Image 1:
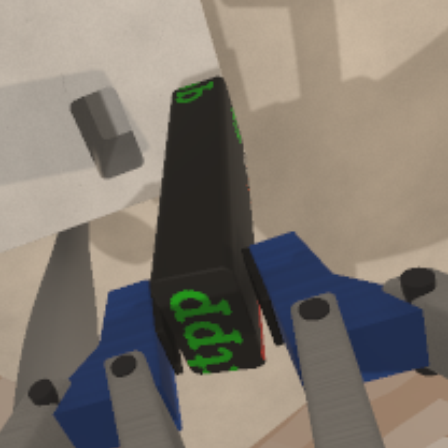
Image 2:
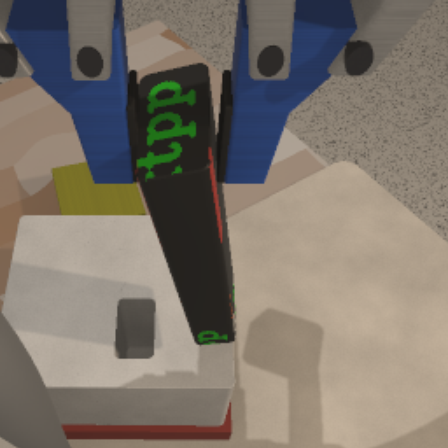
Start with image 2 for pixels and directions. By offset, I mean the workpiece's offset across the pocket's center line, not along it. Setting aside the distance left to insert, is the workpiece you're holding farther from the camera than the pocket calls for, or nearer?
Nearer

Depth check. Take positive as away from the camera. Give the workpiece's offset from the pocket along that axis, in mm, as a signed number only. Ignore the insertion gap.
-3.9

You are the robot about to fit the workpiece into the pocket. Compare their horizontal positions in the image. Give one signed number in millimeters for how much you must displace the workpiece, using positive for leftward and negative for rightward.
+31.5 mm

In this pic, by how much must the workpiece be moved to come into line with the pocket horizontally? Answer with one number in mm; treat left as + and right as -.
+31.5 mm

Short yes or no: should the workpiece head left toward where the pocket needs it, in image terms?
Yes

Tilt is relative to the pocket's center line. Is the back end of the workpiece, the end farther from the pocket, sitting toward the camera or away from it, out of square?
Toward the camera

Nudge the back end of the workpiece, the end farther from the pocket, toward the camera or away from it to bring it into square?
Away from it

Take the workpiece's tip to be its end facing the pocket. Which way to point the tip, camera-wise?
Toward the camera.

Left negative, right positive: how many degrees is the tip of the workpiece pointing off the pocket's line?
11°
